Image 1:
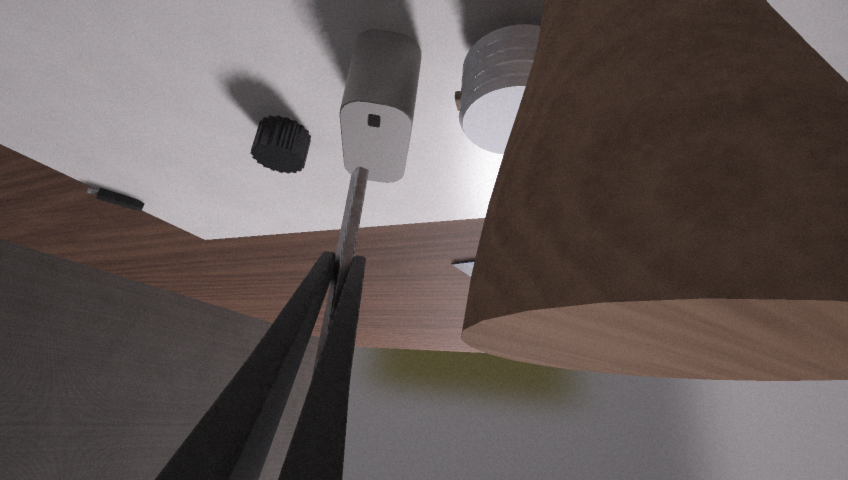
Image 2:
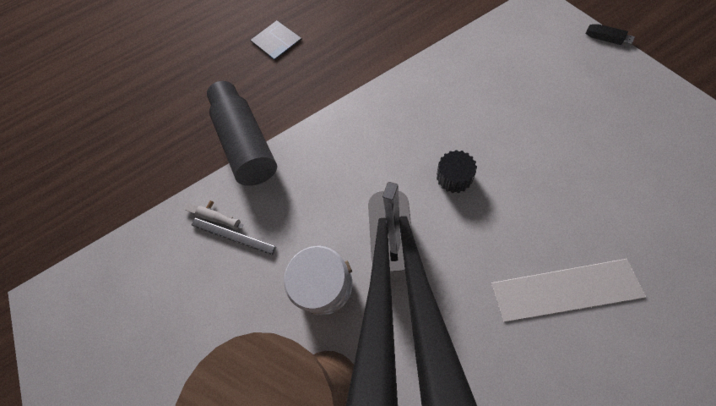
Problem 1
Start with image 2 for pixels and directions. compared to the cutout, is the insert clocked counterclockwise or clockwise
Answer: clockwise
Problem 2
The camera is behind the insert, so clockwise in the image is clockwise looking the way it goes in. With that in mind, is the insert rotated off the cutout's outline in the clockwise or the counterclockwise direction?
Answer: It's rotated off in the clockwise direction.
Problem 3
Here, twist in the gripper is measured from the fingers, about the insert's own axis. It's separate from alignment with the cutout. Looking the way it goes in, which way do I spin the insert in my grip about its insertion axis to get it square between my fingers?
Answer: Counterclockwise
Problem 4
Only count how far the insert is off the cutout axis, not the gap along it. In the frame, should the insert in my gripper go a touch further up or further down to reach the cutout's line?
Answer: up
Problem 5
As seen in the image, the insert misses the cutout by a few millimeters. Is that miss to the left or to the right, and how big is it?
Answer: To the right, 1.5 mm
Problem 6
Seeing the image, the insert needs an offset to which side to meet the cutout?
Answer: The left
